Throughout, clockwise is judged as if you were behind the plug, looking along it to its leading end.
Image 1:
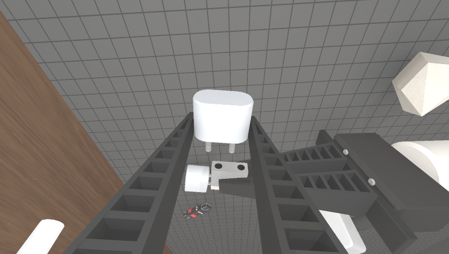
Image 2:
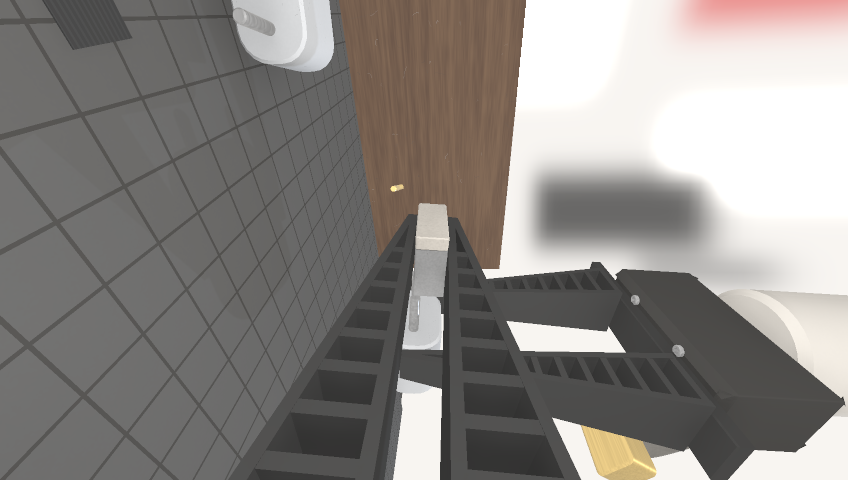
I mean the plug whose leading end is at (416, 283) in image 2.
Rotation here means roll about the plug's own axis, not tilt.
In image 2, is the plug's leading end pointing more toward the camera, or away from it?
toward

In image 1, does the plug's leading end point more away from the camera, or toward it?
away

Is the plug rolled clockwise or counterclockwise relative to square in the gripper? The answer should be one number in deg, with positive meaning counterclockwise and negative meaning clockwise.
0
